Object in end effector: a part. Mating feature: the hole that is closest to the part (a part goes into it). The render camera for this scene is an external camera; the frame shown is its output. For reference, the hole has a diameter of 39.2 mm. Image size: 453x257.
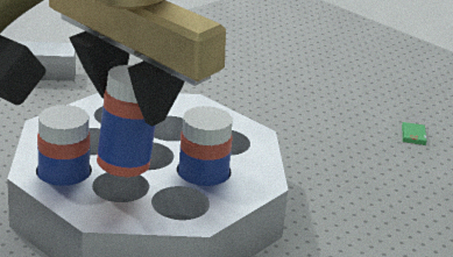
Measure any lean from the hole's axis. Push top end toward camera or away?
toward
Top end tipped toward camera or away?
away
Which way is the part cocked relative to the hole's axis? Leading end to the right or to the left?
Left
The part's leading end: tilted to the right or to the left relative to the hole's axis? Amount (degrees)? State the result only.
Left, 5°
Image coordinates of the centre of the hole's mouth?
(120, 185)
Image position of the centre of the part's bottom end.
(122, 165)
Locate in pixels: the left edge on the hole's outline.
(92, 185)
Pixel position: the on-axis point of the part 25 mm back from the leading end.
(127, 132)
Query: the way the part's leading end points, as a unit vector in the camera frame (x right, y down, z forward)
[-0.14, 0.93, 0.35]
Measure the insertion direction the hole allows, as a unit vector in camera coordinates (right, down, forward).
[-0.05, 0.91, 0.42]
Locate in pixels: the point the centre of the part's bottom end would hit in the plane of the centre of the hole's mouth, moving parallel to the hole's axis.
(122, 187)
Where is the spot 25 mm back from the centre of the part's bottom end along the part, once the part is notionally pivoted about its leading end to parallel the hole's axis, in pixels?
(123, 133)
